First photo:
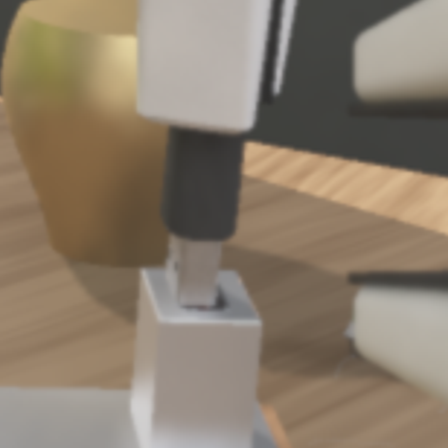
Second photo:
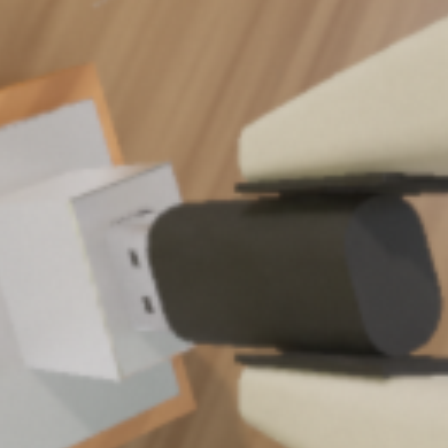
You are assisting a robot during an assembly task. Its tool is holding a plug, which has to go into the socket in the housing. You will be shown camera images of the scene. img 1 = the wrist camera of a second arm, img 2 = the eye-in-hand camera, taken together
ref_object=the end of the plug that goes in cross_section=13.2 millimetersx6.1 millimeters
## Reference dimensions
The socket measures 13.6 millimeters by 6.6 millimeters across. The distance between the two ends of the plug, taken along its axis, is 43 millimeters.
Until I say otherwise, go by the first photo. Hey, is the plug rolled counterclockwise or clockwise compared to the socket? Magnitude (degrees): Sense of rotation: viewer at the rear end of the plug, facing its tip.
0 degrees
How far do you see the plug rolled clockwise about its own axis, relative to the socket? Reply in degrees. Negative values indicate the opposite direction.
0
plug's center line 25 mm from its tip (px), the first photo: (206, 135)
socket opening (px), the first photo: (199, 293)
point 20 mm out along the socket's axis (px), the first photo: (209, 168)
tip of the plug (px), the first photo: (190, 291)
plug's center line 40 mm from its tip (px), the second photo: (369, 274)
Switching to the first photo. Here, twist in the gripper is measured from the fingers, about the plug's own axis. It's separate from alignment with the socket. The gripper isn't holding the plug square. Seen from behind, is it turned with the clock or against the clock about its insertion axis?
It's turned against the clock.
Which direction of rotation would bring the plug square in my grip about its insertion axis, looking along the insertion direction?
Clockwise
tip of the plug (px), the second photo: (137, 272)
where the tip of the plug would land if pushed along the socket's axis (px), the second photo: (137, 272)
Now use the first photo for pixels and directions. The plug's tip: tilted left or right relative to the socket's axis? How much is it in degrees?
left, 1 degree
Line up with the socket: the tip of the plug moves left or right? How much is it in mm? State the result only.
right, 1.5 mm
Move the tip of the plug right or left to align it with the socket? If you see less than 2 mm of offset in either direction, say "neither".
neither
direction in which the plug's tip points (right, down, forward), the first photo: [-0.09, 0.97, 0.22]
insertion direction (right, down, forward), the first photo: [-0.07, 0.97, 0.22]
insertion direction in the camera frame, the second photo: [-0.49, 0.05, 0.87]
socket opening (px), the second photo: (147, 269)
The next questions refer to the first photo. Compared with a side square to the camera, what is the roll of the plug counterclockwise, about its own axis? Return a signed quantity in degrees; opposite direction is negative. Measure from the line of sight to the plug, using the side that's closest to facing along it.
10
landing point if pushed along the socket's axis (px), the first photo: (189, 293)
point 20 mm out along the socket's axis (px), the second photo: (247, 271)
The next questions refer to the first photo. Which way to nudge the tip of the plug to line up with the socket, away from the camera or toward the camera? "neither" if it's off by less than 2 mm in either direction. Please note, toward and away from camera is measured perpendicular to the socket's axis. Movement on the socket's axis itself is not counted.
neither
